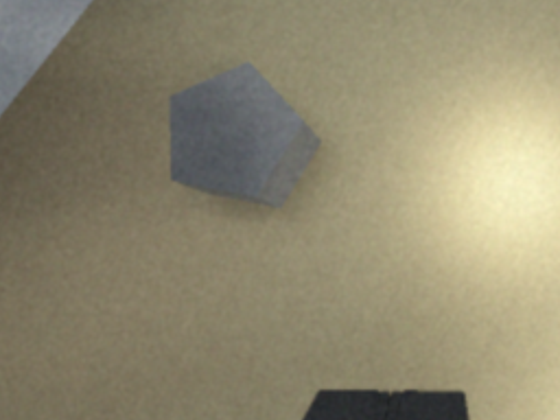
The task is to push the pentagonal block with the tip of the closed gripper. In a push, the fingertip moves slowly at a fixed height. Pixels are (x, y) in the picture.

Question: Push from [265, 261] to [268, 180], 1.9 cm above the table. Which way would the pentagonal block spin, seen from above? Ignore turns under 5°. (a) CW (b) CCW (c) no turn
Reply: b
